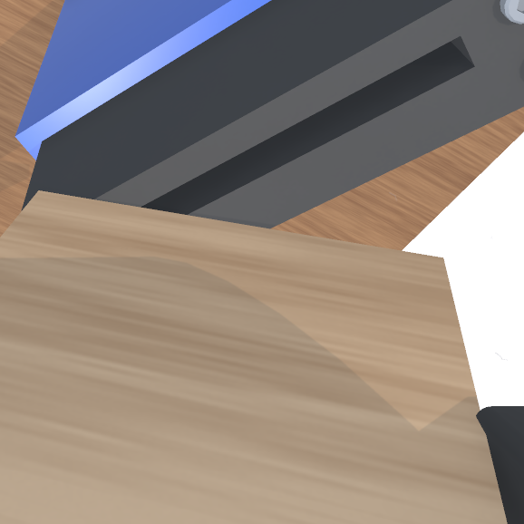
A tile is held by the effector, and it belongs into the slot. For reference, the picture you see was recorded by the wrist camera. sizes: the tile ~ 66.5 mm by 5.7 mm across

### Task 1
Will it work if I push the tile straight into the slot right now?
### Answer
No. Swing the tile's tail end 11 deg to the right and 8 deg further from the camera, pivoting on its leading end. Roll it 36 deg anticlockwise, as seen from its tail end. Move the tile 10.1 mm to the right and 8.0 mm nearer to the camera. Then guide it straight in.

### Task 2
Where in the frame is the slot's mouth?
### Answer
(271, 154)

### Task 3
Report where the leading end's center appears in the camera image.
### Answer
(224, 235)

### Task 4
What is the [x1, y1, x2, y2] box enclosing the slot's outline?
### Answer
[102, 35, 474, 248]

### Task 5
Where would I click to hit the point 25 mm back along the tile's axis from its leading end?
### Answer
(198, 330)

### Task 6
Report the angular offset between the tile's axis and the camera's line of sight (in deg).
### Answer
32

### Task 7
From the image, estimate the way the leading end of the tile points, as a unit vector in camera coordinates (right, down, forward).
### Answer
[0.29, -0.44, 0.85]

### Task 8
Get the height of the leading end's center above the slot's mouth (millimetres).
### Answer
9.6

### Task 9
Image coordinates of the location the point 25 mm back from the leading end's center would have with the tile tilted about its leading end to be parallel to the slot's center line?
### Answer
(239, 347)

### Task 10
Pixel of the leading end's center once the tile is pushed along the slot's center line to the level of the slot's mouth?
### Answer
(220, 202)

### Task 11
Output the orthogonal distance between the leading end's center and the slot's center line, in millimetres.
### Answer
12.9
